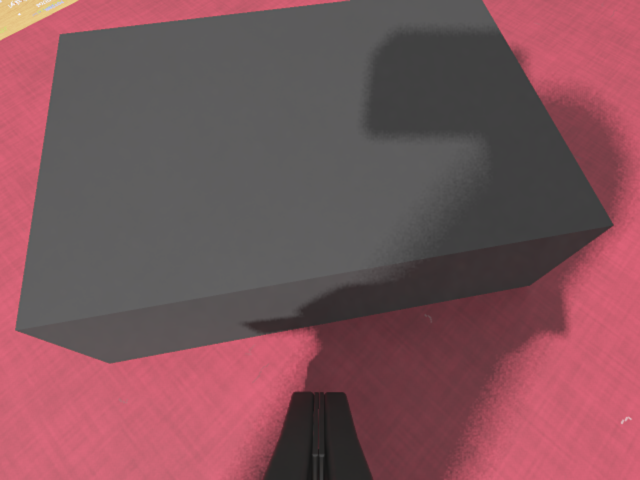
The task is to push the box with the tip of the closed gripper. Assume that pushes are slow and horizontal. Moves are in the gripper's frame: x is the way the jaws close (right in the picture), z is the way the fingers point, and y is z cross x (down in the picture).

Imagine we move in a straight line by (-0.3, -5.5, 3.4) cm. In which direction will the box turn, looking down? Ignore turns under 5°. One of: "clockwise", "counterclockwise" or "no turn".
no turn
